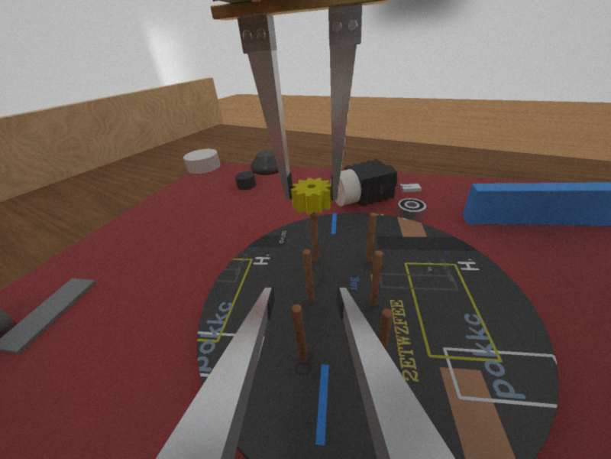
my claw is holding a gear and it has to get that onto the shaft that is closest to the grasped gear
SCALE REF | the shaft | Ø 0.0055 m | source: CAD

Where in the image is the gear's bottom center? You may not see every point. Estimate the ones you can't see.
[312, 204]

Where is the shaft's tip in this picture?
[313, 214]

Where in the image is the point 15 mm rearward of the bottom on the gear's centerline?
[311, 186]

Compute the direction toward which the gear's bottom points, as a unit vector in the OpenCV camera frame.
[0.07, 0.82, 0.57]

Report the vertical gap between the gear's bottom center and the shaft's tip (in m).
0.008 m

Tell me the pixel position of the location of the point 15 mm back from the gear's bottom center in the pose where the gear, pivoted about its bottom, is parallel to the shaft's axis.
[311, 186]

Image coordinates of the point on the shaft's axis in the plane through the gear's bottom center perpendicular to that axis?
[312, 205]

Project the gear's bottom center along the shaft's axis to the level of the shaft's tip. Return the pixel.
[313, 213]
